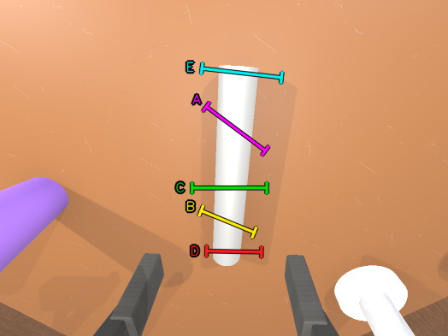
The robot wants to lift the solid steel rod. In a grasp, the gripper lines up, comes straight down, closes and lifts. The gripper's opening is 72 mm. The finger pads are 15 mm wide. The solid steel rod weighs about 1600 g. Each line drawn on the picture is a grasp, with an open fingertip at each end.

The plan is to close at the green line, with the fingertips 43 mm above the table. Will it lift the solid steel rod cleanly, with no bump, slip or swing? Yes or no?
No
